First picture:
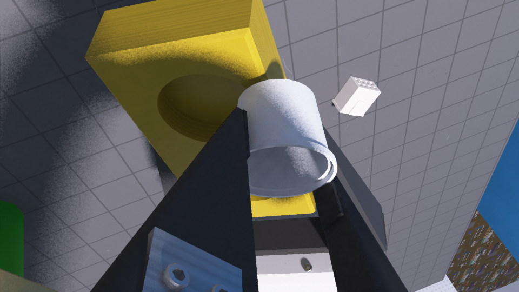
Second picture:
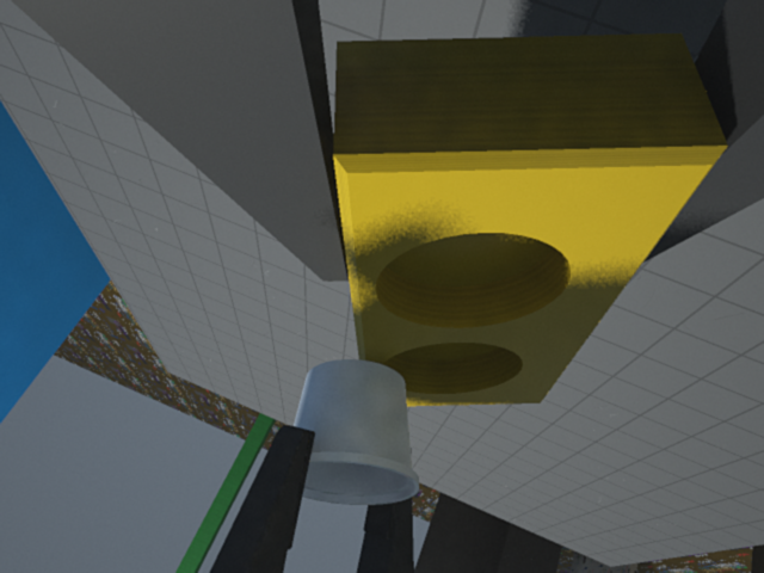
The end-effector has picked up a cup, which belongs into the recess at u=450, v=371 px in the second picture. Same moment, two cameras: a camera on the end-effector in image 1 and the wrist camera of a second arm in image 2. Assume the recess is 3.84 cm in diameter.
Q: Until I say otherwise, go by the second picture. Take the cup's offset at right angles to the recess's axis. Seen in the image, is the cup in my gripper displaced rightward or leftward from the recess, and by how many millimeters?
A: Leftward, 25.7 mm

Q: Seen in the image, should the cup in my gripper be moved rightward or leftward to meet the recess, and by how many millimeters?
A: Rightward, 25.7 mm

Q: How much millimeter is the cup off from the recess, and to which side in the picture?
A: 25.7 mm to the left

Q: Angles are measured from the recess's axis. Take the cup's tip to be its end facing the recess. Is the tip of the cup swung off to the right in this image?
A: Yes.

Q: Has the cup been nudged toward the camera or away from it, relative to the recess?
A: Away from it

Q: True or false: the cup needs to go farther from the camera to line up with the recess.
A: False

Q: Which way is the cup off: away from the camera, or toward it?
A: away

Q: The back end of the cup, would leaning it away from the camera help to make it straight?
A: Yes
